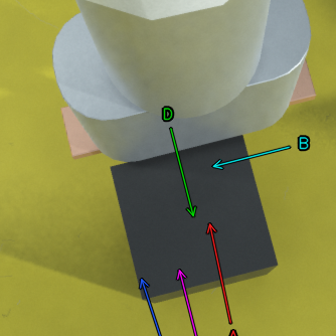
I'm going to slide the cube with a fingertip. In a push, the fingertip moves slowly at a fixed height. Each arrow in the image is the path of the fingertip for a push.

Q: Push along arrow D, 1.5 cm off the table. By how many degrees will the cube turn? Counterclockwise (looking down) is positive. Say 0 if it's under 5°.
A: 0
